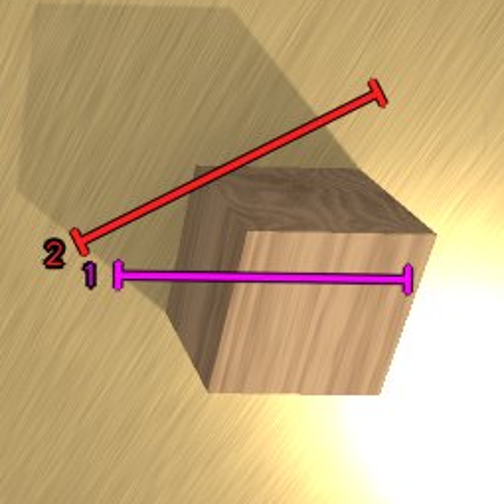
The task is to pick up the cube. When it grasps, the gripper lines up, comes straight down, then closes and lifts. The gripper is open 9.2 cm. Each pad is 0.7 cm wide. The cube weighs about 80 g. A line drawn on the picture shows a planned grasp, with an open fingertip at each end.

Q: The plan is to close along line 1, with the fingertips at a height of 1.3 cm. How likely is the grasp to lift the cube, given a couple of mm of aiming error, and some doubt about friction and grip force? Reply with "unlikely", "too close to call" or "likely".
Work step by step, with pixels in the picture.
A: Open fingertips: [118, 275] and [407, 279]
Way in: clear.
The fingers overlap it by 3.8 cm from their tips.
Width at the pads: 5.0 cm
Once gripped, the pads press on it head-on.
Weight: about 80 g
Center of mass: [285, 278], 0.6 cm horizontally from the middle of where it's gripped
The pads can hold that.
Answer: likely
